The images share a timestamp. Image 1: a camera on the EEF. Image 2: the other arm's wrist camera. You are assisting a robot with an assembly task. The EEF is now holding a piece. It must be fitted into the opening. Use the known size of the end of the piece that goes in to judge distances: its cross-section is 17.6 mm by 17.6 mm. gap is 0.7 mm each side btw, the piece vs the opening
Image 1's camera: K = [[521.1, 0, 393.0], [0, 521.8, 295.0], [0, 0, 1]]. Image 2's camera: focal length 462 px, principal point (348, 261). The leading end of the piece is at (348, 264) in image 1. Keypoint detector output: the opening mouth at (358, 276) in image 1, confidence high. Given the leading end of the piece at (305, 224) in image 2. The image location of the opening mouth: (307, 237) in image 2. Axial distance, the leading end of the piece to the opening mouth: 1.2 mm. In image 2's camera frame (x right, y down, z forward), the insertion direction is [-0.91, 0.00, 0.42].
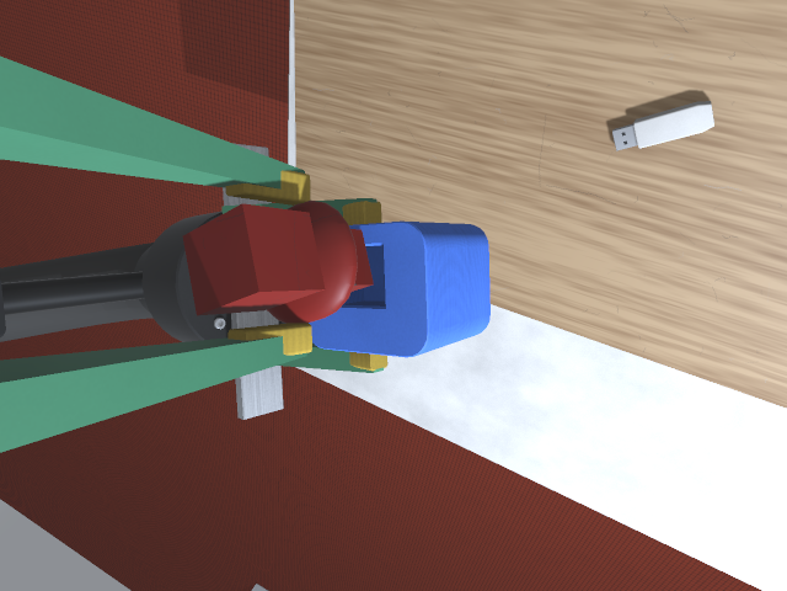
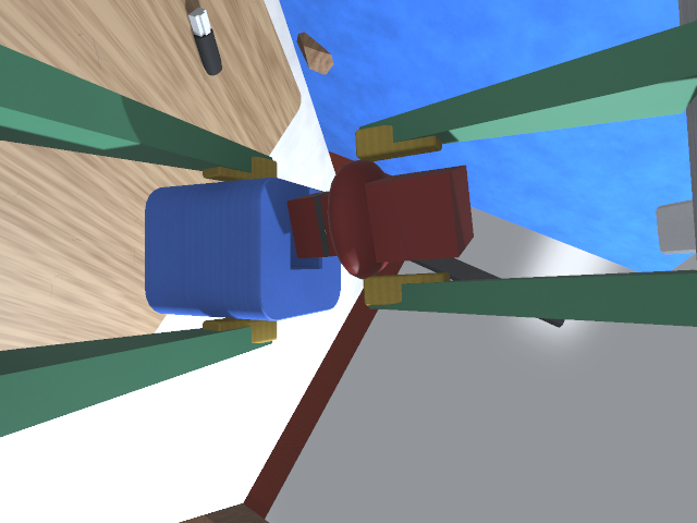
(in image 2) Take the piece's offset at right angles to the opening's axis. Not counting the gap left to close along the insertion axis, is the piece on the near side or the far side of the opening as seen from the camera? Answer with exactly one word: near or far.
near
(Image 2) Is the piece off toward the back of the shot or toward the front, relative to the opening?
Toward the front
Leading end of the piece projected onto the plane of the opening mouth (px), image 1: (350, 264)
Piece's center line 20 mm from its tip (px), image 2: (364, 218)
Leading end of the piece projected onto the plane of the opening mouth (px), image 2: (302, 224)
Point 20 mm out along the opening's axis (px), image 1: (315, 280)
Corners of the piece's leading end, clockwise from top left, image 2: (286, 202), (313, 194), (321, 244), (297, 257)
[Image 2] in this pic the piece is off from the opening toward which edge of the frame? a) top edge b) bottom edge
a
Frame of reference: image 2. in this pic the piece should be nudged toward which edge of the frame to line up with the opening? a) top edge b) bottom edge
b
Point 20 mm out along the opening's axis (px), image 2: (364, 235)
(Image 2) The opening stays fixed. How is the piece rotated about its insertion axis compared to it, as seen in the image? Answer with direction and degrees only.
counterclockwise 15 degrees
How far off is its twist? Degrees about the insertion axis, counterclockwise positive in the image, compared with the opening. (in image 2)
+15
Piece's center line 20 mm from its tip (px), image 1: (303, 263)
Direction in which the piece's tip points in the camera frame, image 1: [0.58, -0.03, 0.82]
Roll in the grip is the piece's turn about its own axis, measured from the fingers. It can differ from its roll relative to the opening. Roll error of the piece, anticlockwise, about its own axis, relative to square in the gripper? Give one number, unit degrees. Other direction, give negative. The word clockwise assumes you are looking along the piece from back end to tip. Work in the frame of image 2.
15
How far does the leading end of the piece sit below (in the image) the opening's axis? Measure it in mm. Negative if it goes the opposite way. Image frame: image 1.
-3.9
